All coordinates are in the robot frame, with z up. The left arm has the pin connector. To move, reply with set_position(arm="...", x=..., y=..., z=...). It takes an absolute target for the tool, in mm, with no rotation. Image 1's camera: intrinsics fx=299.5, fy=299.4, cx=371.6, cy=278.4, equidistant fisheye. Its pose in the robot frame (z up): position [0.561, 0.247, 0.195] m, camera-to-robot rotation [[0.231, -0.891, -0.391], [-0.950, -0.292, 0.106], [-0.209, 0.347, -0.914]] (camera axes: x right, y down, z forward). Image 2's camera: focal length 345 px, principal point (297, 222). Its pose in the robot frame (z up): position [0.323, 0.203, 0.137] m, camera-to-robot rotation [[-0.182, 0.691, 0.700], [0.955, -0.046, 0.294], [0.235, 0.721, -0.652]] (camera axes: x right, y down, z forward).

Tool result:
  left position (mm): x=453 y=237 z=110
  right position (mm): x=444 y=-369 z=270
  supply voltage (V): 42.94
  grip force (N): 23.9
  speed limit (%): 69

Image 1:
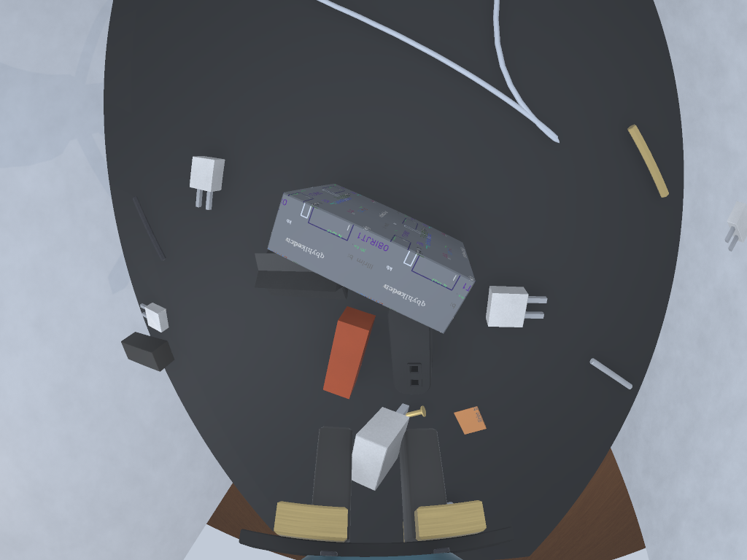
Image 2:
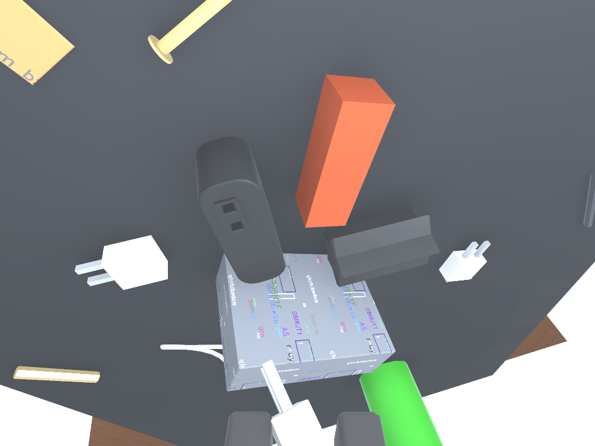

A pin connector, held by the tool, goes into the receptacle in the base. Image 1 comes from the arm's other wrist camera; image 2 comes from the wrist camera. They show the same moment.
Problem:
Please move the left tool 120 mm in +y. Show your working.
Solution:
Now at x=453 y=237 z=110
Move by x=0 y=120 z=0
x: 453 + 0 = 453
y: 237 + 120 = 357
z: 110 + 0 = 110
Answer: set_position(arm="left", x=453, y=357, z=110)
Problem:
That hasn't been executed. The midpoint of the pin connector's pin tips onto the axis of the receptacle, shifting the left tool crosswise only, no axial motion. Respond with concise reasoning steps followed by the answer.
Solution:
Now at x=453 y=237 z=110
Move by x=-18 y=-7 z=0
x: 453 - 18 = 435
y: 237 - 7 = 230
z: 110 + 0 = 110
Answer: set_position(arm="left", x=435, y=230, z=110)
